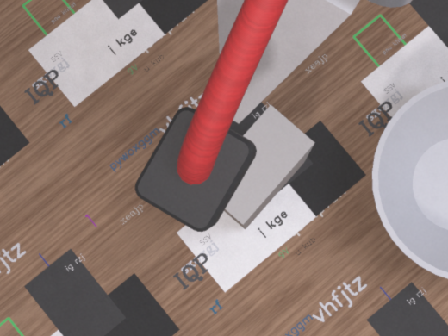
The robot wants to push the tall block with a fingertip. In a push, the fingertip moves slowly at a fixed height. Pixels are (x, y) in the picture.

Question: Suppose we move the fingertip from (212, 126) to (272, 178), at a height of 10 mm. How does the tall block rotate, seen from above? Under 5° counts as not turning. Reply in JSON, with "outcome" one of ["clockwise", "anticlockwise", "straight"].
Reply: {"outcome": "clockwise"}
